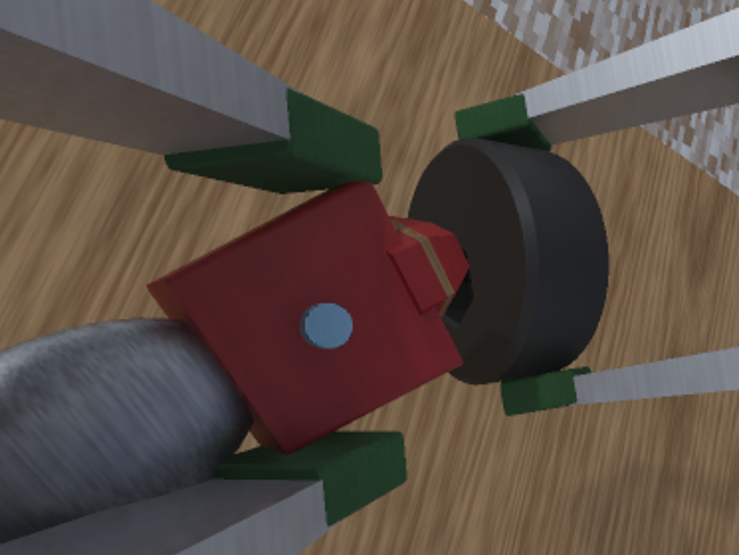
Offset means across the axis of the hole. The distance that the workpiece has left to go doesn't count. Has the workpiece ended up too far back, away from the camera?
No
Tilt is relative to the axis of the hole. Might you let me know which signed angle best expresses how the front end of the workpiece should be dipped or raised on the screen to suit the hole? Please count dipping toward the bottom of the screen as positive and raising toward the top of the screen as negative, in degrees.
+24.6°
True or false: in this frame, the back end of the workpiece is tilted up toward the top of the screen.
False
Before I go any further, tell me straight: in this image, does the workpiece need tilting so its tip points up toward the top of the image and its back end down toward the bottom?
No
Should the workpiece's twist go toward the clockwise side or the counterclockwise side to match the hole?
counterclockwise
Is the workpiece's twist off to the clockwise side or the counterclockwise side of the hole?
clockwise
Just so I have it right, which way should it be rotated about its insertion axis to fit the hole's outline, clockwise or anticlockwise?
Anticlockwise
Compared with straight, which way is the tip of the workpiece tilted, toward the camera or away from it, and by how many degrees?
Away from the camera, 5.5°
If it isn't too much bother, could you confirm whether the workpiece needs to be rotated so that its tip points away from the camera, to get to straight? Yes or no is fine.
No
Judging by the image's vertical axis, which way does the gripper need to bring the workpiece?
Down
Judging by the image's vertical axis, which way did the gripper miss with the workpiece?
Up
